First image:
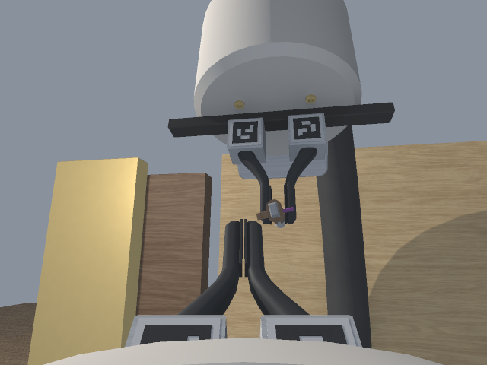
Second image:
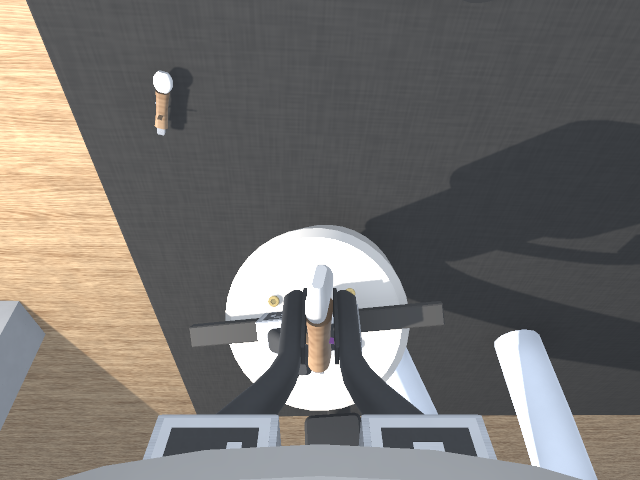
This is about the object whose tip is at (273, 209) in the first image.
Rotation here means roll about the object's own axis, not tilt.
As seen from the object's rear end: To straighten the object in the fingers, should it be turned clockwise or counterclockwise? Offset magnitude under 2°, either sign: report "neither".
Counterclockwise

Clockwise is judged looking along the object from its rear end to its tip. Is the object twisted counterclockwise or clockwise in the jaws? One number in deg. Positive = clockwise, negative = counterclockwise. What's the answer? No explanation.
11

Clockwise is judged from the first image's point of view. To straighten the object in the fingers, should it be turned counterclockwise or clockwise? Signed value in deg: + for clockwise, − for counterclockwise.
11
